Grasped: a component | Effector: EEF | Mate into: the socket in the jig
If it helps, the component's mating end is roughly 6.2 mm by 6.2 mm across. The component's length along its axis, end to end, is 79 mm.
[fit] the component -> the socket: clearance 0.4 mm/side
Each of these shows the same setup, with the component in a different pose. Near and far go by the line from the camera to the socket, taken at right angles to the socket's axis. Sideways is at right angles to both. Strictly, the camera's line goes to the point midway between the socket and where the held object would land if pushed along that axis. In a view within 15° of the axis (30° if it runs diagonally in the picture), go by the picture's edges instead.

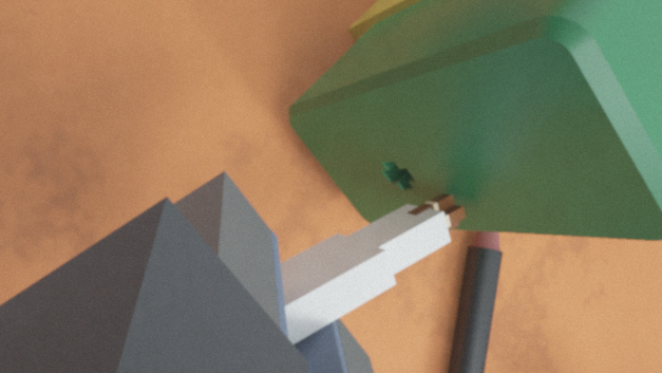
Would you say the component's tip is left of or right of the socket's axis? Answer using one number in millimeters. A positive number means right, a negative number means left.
11
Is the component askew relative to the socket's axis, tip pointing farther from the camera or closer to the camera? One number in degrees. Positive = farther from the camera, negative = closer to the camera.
7.4
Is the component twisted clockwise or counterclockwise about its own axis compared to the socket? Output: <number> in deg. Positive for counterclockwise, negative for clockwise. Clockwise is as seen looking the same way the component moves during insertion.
-7.1
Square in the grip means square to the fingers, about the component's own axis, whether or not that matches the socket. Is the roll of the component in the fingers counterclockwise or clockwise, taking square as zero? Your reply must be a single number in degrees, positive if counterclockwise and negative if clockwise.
0.9
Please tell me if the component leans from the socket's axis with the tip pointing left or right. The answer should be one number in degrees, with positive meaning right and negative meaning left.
17.8
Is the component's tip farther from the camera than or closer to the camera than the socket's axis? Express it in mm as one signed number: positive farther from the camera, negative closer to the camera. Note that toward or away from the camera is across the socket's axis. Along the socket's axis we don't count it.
-5
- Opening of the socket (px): (398, 176)

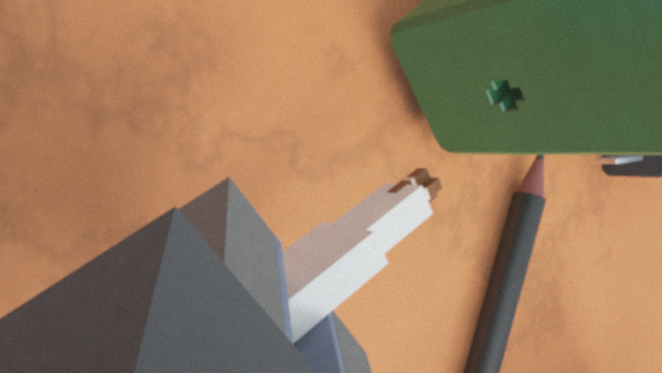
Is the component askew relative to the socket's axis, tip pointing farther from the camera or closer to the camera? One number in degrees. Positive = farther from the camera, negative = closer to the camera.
3.6
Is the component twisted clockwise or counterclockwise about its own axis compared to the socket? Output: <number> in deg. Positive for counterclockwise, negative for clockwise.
0.0
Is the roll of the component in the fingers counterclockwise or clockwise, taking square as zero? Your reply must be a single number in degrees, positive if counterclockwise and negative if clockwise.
0.0
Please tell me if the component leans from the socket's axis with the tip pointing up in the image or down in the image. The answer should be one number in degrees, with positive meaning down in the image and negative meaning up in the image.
5.2
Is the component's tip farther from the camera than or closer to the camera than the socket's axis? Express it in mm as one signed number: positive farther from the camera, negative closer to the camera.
-2
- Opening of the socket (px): (505, 96)

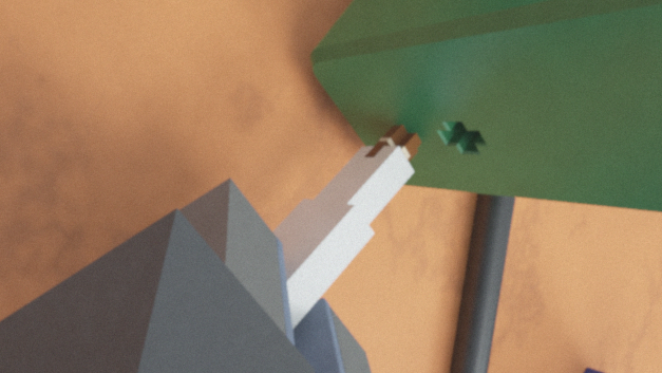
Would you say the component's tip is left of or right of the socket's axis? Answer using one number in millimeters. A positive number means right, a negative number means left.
-8
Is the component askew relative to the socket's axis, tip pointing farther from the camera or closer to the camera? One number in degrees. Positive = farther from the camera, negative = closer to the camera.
3.0
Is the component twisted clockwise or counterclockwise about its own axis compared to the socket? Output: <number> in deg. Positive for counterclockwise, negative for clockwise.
4.5
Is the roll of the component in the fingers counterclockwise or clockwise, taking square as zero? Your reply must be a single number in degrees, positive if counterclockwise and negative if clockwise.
0.0
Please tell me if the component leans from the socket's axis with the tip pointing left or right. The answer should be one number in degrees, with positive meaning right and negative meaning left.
6.2
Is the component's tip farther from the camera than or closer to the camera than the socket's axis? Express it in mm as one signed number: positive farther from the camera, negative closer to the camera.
7
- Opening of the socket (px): (461, 138)

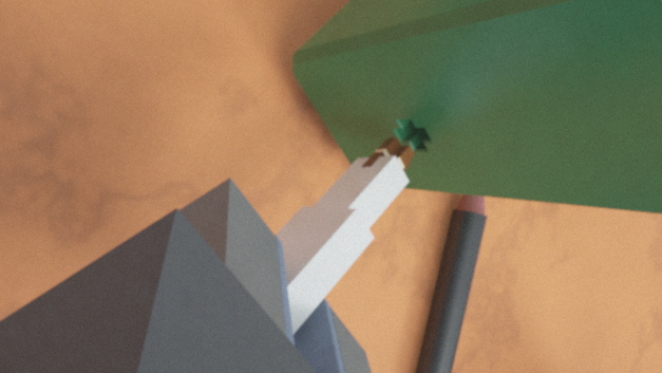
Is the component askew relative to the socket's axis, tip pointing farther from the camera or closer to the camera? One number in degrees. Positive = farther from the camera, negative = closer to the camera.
5.9
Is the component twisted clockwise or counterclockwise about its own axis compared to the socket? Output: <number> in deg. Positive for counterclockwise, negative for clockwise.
1.3
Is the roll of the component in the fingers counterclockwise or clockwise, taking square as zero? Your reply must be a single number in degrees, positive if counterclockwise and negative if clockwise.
-0.1
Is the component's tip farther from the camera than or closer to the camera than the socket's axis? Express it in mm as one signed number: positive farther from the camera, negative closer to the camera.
2
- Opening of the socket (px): (412, 135)

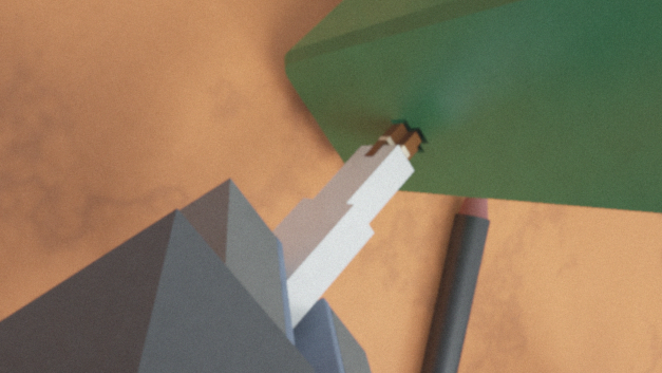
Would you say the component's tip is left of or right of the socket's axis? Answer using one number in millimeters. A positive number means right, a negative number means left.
0
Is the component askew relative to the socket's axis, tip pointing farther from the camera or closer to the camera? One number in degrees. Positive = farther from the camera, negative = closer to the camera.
-0.3
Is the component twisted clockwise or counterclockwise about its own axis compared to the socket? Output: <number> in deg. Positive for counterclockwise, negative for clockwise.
0.0
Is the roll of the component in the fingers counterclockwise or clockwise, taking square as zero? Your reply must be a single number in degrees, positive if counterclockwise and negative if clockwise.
0.0
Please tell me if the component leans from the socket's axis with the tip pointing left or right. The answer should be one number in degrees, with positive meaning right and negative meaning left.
-0.2
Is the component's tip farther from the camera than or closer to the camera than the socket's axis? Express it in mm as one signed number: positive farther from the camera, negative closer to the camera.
0
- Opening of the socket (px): (407, 136)

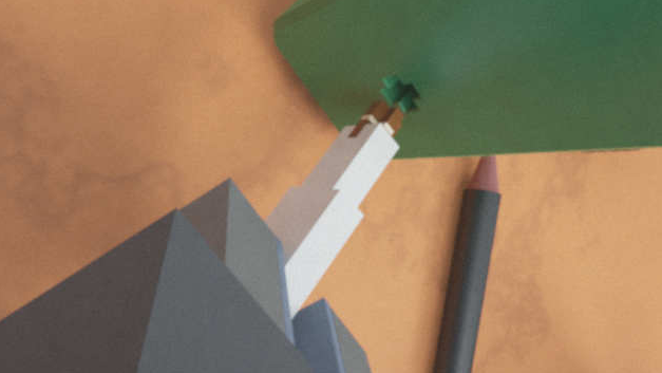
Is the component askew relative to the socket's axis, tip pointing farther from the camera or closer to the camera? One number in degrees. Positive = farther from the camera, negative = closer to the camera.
-2.3
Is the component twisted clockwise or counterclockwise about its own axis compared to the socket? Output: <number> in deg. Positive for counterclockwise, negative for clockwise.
-2.3
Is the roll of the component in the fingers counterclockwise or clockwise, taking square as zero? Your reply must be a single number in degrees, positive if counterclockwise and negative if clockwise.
1.0
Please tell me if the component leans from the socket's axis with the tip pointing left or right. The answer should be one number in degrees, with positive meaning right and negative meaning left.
-5.0
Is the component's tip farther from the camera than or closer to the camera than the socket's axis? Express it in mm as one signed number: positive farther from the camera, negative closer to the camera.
3
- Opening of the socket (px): (400, 94)

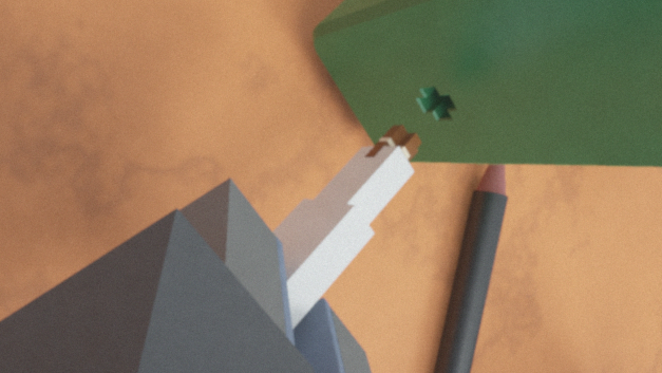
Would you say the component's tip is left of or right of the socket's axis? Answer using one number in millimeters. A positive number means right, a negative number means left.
0
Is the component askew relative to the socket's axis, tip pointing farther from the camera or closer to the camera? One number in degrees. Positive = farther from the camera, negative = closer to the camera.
0.0
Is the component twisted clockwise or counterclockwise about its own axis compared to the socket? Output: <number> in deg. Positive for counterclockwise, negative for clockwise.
0.0
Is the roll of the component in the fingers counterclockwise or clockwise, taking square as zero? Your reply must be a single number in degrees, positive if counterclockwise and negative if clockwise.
0.0
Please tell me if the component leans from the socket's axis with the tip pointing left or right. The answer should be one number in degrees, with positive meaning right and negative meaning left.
0.0
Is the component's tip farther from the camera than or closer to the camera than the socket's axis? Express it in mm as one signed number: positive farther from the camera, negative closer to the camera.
0
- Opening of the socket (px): (436, 104)
